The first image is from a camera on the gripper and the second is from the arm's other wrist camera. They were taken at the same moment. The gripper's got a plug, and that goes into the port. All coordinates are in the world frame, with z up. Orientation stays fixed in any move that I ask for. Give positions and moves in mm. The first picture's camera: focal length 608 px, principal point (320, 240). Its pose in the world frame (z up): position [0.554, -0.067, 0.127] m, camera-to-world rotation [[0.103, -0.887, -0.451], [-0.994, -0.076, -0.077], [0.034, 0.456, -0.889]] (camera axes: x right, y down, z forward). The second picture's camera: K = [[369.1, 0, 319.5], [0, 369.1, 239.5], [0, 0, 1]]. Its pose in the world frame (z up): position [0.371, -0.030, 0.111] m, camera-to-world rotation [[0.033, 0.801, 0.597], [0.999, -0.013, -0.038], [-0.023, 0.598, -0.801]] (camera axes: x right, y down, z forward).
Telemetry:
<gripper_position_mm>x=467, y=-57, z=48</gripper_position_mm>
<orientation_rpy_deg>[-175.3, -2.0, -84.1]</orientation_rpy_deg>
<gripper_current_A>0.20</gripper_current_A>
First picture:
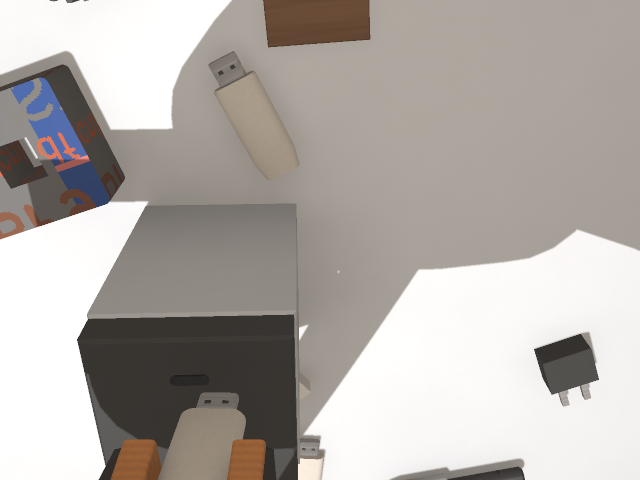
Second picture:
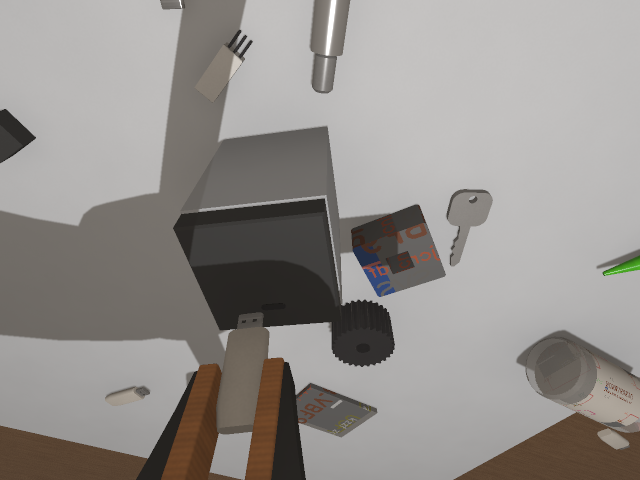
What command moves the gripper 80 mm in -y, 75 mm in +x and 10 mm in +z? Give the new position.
x=542, y=-137, z=58

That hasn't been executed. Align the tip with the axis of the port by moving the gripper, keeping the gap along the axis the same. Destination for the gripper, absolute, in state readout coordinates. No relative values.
x=467, y=-50, z=48
